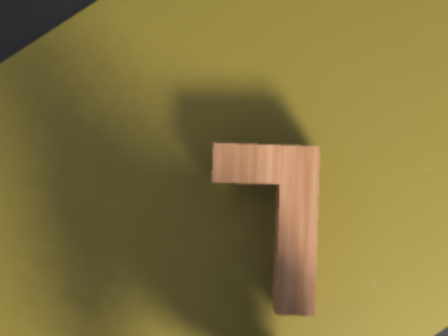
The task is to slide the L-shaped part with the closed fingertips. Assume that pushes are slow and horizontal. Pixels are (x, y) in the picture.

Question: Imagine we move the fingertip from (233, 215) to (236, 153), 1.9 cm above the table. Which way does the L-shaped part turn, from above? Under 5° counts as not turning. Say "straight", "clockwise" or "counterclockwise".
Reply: clockwise
